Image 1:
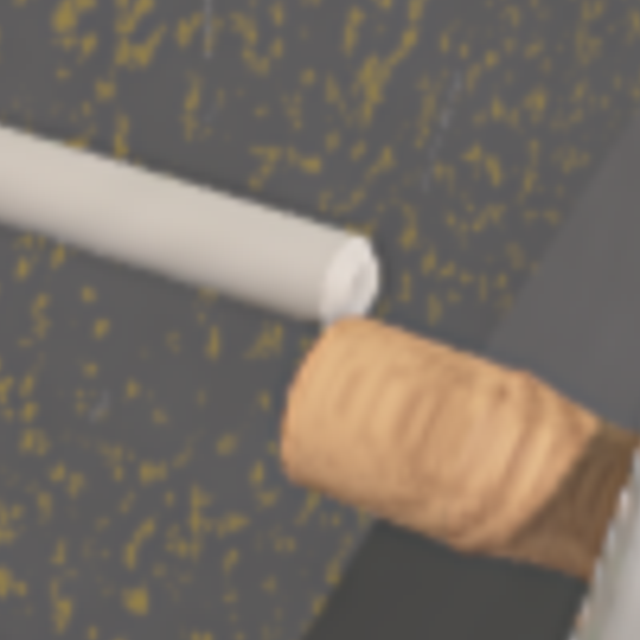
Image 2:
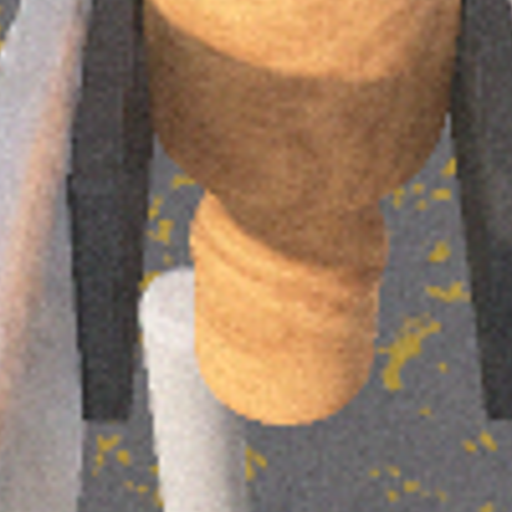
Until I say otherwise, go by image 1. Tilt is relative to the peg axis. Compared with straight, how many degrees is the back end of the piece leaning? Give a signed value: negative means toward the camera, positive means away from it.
+2°

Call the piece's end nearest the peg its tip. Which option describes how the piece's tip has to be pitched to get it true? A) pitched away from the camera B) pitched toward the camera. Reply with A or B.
A

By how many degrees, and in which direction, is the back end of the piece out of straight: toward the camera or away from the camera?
2°, away from the camera

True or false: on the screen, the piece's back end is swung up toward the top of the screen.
False

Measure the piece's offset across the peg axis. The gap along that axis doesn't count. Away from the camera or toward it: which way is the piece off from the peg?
toward

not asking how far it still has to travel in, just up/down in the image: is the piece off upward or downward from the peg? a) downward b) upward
a

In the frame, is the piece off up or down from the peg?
down
